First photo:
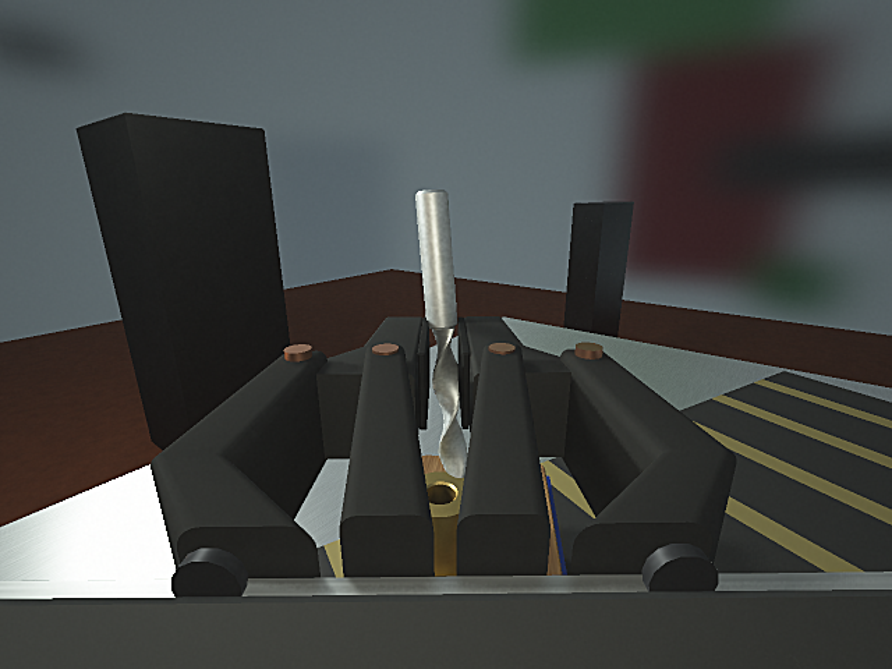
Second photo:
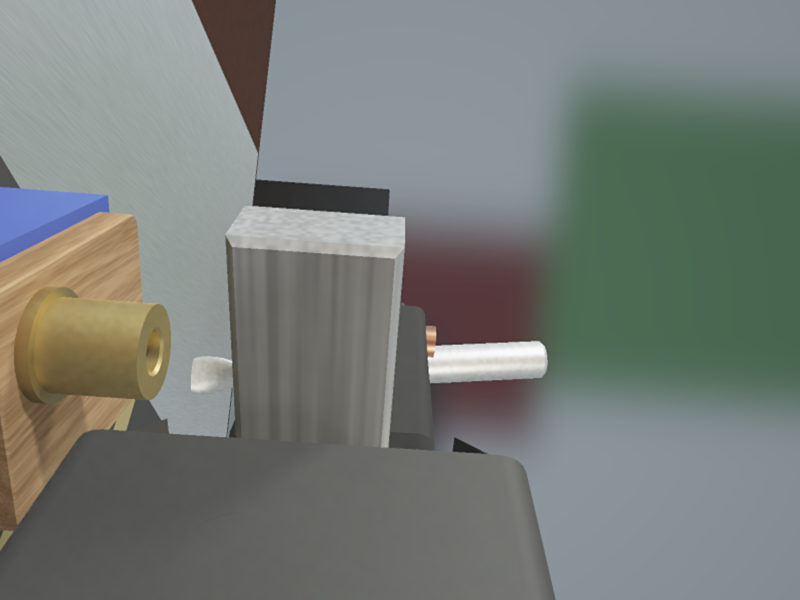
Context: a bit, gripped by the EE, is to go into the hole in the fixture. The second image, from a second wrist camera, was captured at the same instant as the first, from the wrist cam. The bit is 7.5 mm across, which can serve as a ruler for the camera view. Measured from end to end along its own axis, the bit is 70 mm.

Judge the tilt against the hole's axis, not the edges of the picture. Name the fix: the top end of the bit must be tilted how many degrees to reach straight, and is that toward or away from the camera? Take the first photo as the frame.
5 degrees toward the camera

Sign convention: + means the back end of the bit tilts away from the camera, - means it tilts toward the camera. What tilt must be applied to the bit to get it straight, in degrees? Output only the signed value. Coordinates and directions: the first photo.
-5

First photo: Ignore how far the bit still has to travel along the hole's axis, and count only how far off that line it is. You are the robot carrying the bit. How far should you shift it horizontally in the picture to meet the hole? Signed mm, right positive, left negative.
-3.8 mm

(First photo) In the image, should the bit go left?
Yes

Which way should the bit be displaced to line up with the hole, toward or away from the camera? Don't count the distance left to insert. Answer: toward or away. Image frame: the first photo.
away

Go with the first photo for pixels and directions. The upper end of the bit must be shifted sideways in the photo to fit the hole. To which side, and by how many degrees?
Right, 4°
